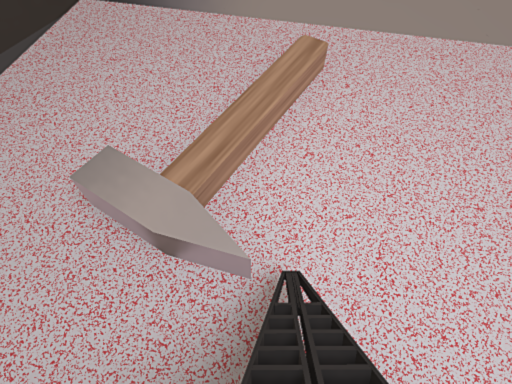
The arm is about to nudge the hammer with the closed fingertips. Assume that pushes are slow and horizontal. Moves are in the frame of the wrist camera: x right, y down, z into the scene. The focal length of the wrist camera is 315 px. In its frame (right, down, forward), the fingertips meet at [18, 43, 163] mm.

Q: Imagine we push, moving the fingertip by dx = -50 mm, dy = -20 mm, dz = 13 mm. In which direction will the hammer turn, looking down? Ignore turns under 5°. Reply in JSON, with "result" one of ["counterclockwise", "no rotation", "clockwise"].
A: {"result": "clockwise"}

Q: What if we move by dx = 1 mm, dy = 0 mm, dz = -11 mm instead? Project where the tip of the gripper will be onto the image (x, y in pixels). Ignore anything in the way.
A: [294, 280]
